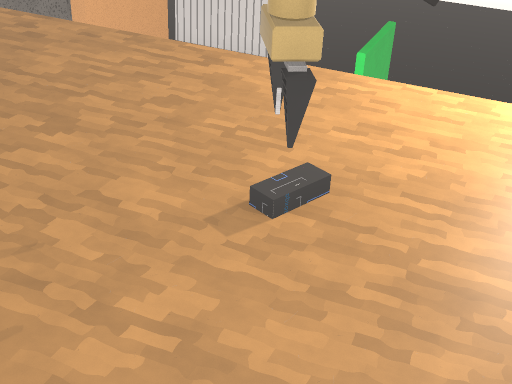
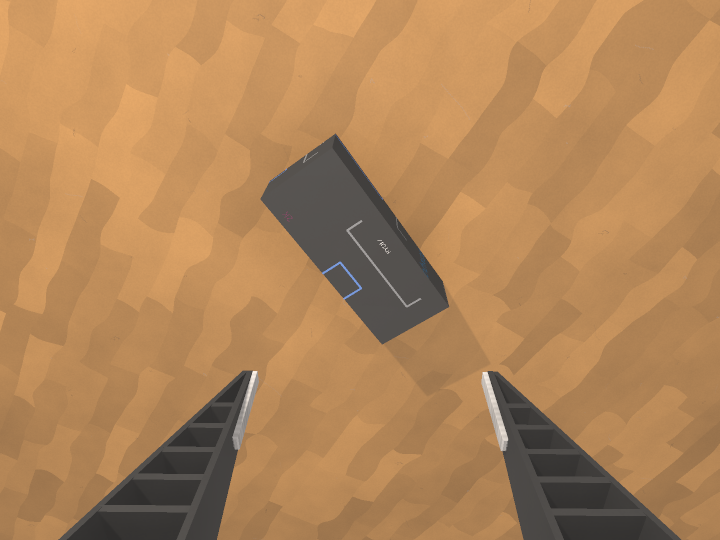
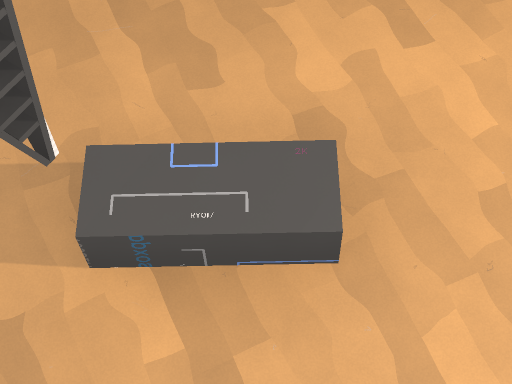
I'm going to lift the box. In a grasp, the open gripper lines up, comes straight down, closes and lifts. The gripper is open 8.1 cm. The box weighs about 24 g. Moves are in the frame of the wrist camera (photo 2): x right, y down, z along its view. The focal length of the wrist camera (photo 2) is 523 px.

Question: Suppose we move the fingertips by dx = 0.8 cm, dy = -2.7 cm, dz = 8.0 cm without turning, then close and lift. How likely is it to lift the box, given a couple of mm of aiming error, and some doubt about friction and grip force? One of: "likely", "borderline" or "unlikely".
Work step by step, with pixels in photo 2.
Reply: Open fingertips: (304, 292) and (461, 292)
Their height above the table: 1.0 cm
Way in: clear.
The fingers overlap it by 1.5 cm from their tips.
Width at the pads: 4.7 cm
Once gripped, the pads press on it about 15° from head-on.
Weight: about 24 g
Center of mass: (360, 244), 3.6 cm horizontally from the middle of where it's gripped
The pads can hold that.
Answer: likely

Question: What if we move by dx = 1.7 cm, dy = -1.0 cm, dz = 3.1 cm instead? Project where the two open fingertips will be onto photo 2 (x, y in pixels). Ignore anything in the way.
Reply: (312, 337) and (504, 337)

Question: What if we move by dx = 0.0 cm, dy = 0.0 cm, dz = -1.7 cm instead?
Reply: (248, 386) and (493, 387)

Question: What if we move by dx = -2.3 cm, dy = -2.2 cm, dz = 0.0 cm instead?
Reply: (196, 316) and (419, 317)

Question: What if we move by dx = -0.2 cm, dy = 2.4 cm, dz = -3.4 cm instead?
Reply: (229, 481) and (502, 483)
